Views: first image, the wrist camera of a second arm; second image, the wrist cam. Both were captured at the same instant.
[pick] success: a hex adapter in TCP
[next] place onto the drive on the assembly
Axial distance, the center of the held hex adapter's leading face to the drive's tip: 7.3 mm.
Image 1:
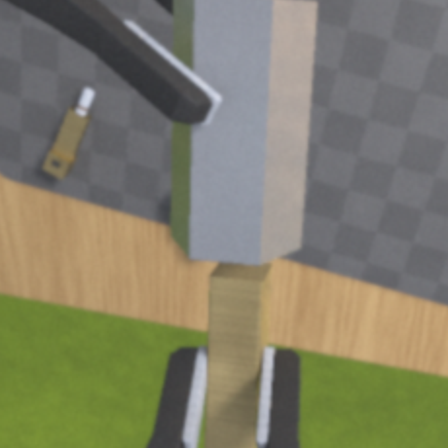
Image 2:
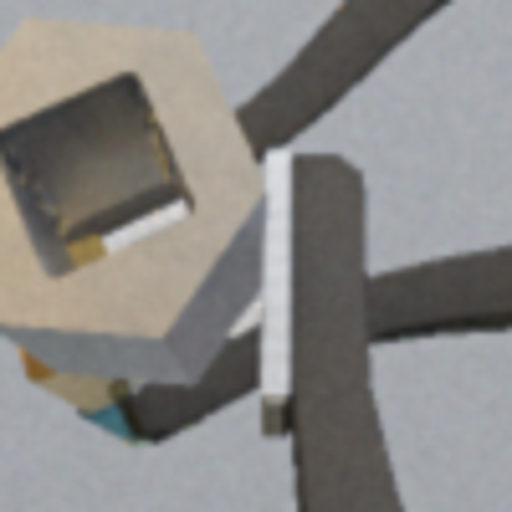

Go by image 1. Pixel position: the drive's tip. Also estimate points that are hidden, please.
(241, 269)
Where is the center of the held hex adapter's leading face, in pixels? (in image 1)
(235, 243)
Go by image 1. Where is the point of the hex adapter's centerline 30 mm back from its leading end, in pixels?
(242, 55)
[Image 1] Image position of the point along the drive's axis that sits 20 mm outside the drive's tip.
(246, 158)
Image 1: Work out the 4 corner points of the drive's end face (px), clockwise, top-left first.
(222, 257), (273, 263), (263, 282), (208, 276)
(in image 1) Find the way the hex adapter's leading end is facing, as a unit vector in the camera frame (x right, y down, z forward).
[-0.07, 0.96, 0.28]
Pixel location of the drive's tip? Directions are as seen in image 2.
(65, 308)
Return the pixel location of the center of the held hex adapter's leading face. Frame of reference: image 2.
(141, 260)
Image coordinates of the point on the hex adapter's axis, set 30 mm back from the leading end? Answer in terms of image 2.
(105, 196)
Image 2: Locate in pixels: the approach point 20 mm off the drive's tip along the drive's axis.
(34, 277)
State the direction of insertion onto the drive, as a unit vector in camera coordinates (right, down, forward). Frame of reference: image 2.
[-0.01, 0.37, 0.93]
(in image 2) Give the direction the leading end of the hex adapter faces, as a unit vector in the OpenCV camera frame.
[-0.01, 0.37, 0.93]
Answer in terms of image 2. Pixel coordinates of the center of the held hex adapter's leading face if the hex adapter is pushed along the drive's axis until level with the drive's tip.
(147, 271)
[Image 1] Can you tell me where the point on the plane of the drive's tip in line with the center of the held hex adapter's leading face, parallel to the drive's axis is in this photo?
(233, 285)
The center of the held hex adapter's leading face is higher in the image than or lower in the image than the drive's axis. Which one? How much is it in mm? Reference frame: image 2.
Higher, 3.0 mm
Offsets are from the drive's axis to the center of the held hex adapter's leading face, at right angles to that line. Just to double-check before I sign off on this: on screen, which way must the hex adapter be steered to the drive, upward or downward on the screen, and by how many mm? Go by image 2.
Downward, 3.0 mm
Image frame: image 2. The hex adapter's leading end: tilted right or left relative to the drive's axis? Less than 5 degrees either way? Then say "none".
none
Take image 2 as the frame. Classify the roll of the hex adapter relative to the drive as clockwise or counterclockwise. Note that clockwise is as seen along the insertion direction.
Counterclockwise
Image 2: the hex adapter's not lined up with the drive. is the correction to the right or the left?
to the left
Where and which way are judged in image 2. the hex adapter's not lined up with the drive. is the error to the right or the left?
to the right
